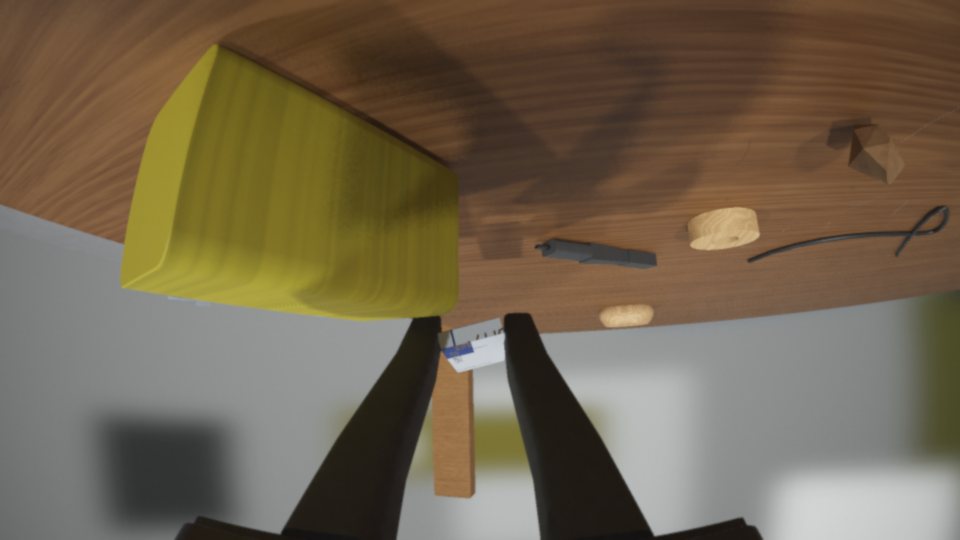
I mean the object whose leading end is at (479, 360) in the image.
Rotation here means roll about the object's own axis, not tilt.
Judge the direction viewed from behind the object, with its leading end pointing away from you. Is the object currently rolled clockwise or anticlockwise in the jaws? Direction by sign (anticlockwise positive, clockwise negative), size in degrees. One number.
13.6
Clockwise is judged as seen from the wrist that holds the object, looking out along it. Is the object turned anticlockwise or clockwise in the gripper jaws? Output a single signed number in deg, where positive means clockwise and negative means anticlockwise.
-13.6
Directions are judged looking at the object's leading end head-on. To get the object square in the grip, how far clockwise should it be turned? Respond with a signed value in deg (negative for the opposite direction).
-13.6
